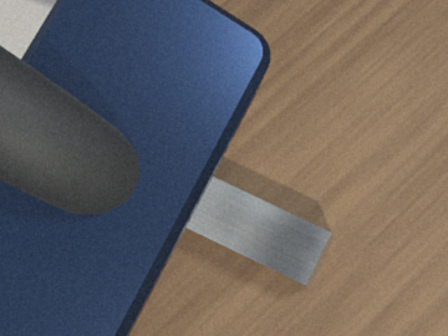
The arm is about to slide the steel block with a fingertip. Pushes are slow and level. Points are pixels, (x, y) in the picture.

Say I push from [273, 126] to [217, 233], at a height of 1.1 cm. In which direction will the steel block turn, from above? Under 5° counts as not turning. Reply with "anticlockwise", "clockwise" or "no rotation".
anticlockwise
